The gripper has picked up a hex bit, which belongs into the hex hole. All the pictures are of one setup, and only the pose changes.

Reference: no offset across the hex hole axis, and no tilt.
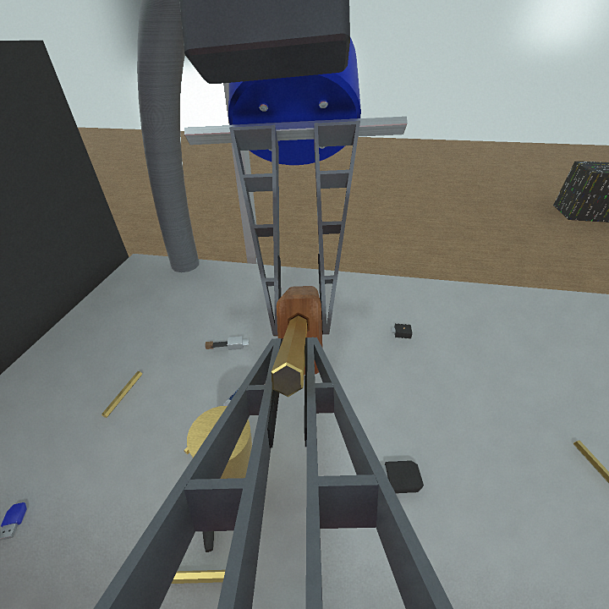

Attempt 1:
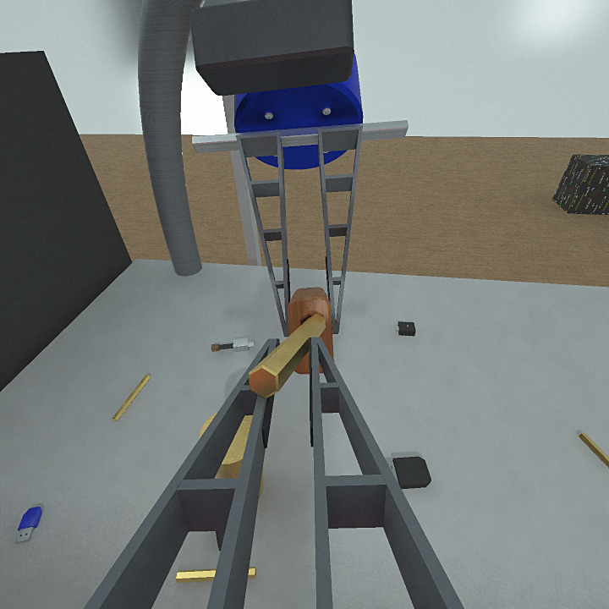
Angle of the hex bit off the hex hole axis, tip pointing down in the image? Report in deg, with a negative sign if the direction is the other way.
-1
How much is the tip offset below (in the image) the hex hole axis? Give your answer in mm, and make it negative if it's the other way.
-2
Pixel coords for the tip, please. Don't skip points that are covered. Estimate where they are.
(317, 322)
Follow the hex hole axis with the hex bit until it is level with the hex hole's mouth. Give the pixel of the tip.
(317, 320)
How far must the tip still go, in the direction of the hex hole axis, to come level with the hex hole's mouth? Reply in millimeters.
Hard to tell from nearly end-on: roughly 0 to 16 mm. A look from the side would help.

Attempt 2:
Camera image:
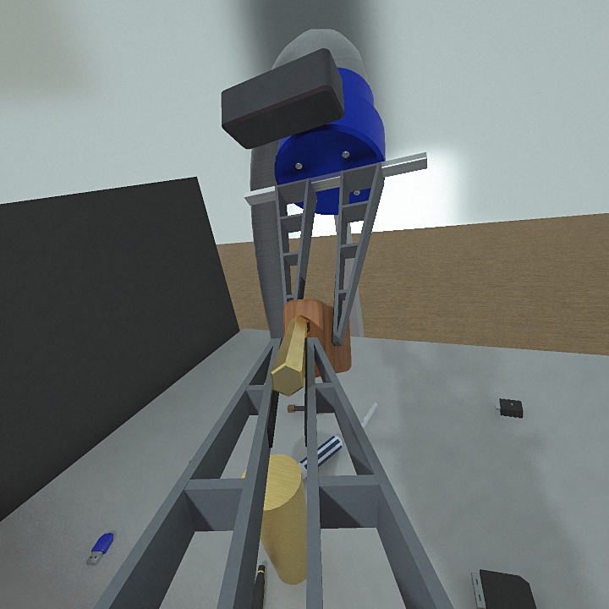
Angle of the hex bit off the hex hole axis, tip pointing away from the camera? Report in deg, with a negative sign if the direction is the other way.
23
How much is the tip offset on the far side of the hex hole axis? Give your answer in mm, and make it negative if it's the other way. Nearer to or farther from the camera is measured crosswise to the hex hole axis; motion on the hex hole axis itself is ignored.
-2
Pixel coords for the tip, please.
(298, 324)
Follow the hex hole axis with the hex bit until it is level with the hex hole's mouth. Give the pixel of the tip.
(305, 326)
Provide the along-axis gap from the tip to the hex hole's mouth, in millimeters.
9 mm

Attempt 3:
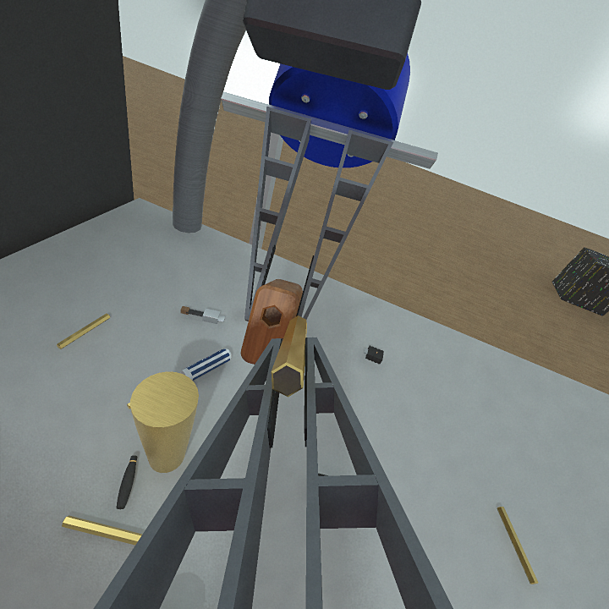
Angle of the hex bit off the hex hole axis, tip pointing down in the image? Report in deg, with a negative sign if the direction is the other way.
0
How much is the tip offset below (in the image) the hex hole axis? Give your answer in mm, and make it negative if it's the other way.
4
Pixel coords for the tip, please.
(298, 324)
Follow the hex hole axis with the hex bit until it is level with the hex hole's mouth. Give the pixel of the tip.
(298, 324)
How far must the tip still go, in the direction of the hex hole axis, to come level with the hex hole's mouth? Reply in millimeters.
Hard to tell from nearly end-on: roughly 0 to 9 mm. A look from the side would help.

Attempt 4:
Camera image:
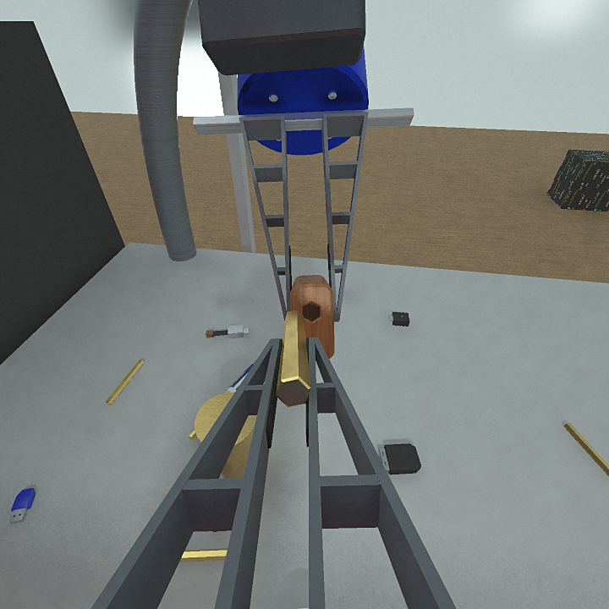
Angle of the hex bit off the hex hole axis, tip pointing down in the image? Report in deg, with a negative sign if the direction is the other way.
-3
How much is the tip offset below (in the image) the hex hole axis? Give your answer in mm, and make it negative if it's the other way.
1
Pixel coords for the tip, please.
(294, 318)
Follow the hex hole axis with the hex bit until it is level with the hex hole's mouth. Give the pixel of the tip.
(294, 315)
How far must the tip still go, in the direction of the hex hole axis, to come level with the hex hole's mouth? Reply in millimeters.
Hard to tell from nearly end-on: roughly 0 to 17 mm. A look from the side would help.

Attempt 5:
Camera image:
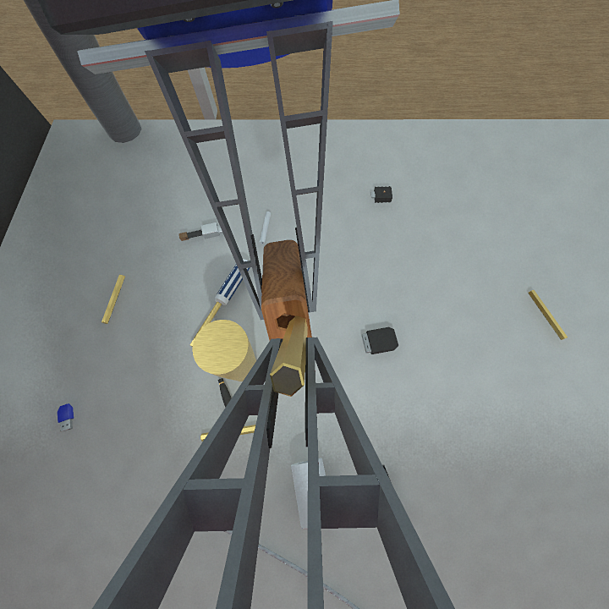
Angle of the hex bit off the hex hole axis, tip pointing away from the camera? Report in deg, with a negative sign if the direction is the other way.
29
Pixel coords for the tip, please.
(298, 324)
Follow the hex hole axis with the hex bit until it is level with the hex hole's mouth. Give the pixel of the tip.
(298, 321)
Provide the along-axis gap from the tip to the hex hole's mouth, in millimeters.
2 mm

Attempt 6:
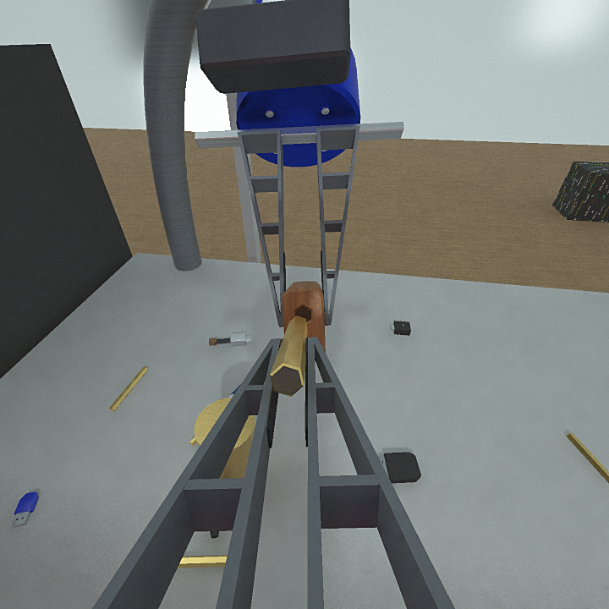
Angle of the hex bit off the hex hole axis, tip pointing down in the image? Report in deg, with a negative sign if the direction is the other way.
0
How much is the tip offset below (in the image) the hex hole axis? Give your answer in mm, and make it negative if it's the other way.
2
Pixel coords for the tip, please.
(298, 324)
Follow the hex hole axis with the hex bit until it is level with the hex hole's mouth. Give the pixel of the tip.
(299, 319)
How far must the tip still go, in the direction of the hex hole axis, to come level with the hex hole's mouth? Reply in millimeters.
Hard to tell from nearly end-on: roughly 5 to 23 mm. A look from the side would help.

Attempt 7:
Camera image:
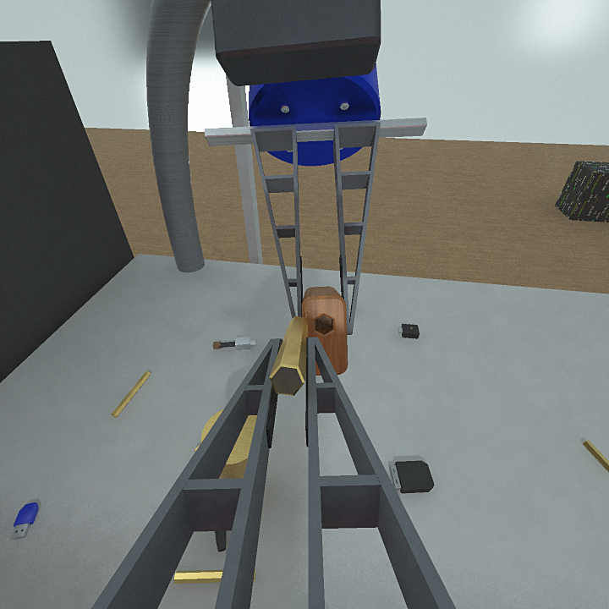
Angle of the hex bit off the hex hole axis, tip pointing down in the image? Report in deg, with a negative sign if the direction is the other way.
0
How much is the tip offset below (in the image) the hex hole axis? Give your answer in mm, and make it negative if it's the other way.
0
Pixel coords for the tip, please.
(298, 324)
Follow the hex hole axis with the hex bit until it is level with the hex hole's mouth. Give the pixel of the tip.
(298, 324)
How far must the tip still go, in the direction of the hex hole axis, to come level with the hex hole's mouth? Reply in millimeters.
Hard to tell from nearly end-on: roughly 0 to 10 mm. A look from the side would help.
